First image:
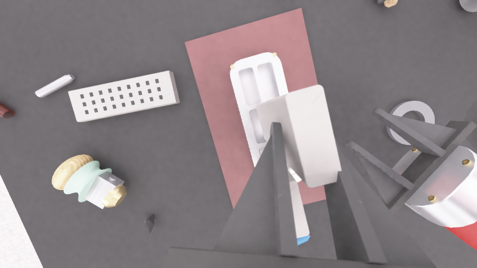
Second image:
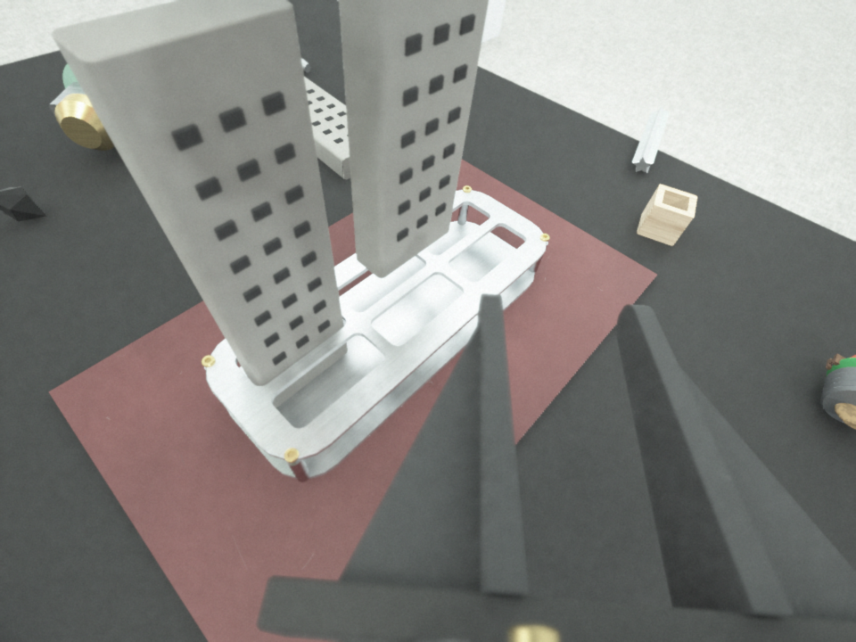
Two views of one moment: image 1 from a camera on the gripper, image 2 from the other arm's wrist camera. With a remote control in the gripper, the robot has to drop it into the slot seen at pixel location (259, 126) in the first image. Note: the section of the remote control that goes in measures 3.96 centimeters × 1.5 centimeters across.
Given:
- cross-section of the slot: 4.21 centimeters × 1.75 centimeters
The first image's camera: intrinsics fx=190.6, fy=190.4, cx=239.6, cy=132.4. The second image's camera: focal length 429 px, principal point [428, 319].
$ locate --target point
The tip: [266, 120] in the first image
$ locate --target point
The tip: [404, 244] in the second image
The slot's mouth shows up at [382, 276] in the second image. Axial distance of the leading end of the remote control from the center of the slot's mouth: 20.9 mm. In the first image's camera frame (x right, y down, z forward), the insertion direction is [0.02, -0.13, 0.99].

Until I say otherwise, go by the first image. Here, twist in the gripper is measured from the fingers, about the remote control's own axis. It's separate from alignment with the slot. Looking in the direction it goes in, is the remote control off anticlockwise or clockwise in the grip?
anticlockwise
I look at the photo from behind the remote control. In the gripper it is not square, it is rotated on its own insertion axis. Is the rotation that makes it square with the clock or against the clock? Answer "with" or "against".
with
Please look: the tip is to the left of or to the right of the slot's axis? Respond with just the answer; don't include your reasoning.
Right
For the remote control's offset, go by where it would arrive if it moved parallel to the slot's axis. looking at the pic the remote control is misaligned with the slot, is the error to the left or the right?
to the right
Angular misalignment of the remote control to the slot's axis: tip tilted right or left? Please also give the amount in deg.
1.2° left
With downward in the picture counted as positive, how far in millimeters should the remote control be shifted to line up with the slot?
+7.4 mm
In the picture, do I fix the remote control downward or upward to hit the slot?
Fix it downward in the picture.
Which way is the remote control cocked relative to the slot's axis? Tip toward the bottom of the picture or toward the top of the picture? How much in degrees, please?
0.8° down
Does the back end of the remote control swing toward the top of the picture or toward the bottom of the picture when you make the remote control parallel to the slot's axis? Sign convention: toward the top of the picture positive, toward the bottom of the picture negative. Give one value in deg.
-0.8
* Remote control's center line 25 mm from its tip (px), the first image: [270, 122]
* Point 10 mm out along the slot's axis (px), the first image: [260, 126]
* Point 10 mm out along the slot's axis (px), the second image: [381, 260]
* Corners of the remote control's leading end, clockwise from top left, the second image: [353, 258], [424, 212], [451, 230], [381, 280]
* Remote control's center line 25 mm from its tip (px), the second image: [407, 192]
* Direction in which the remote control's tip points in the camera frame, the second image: [-0.09, 0.58, 0.81]
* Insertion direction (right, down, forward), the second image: [-0.07, 0.59, 0.81]
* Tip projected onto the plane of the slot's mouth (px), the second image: [403, 279]
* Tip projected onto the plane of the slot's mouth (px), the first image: [264, 119]
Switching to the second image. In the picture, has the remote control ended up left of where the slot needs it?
No
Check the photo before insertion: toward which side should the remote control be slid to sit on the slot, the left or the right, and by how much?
The left, 9.2 mm
